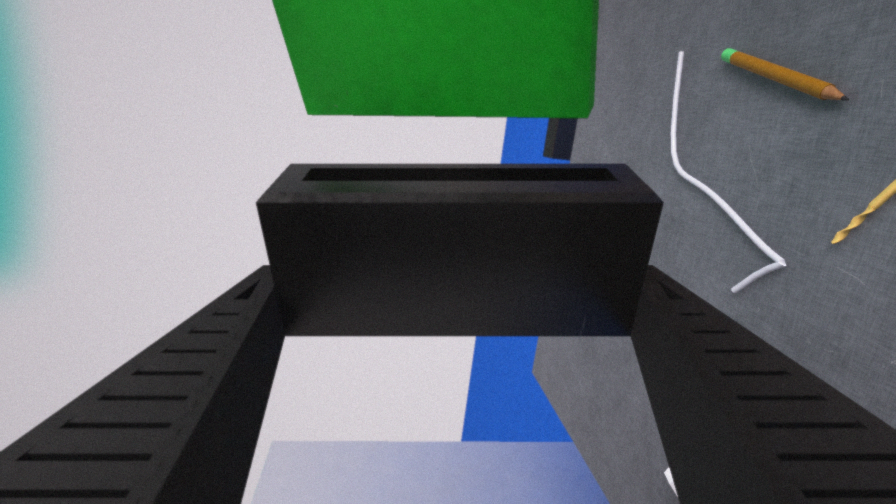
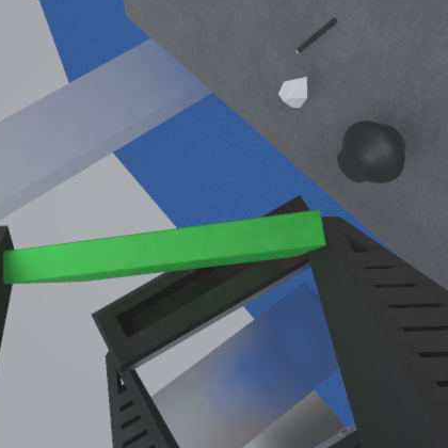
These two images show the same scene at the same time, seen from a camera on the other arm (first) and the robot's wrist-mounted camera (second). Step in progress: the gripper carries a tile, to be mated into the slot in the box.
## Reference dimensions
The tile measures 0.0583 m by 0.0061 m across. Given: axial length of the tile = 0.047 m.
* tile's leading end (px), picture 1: (436, 111)
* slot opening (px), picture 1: (459, 174)
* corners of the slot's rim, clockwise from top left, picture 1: (311, 168), (607, 168), (618, 180), (301, 180)
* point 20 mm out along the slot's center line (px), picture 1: (460, 63)
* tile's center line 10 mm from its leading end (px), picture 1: (427, 57)
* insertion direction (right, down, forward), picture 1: [0.00, 0.87, 0.49]
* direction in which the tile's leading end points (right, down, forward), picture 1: [0.13, 0.81, 0.57]
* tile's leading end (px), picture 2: (184, 258)
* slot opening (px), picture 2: (211, 275)
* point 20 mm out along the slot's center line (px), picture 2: (211, 263)
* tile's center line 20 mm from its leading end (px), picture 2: (175, 255)
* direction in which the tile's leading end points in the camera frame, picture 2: [0.17, 0.14, 0.98]
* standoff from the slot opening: 10.5 mm
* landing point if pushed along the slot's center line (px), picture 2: (186, 264)
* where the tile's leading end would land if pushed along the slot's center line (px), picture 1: (436, 163)
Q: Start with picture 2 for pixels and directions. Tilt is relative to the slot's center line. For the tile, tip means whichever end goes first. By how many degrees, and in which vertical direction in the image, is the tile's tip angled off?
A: 8° up
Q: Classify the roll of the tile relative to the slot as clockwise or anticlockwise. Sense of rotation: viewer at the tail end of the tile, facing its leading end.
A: clockwise
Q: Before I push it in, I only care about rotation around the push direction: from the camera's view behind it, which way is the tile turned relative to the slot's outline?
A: Clockwise
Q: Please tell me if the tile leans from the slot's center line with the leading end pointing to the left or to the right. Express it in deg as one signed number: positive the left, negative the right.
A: -4
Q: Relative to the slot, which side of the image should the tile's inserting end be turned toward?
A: Left
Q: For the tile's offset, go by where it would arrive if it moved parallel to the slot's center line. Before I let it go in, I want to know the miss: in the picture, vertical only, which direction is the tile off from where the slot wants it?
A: Up
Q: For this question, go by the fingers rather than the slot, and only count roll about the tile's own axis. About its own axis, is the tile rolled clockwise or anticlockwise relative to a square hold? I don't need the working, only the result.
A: anticlockwise
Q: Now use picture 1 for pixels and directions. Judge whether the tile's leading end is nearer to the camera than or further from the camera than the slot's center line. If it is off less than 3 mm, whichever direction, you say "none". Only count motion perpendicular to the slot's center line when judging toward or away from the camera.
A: further
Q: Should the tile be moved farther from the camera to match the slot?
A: No
